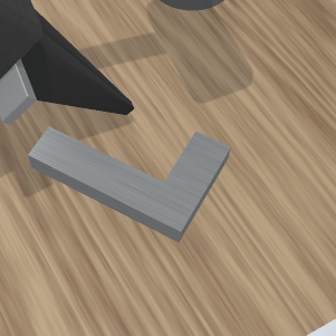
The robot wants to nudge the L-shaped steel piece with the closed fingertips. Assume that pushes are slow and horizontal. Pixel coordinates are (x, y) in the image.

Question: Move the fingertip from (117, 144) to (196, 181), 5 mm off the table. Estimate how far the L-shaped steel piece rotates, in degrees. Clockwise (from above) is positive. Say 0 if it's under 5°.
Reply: 11

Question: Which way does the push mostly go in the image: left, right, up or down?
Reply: right
